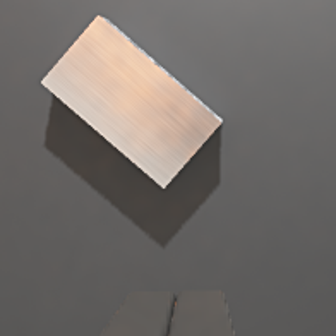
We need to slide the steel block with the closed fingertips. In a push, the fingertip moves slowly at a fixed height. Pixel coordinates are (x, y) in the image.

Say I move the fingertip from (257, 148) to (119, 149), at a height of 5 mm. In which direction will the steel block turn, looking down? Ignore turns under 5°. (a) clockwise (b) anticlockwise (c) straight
a
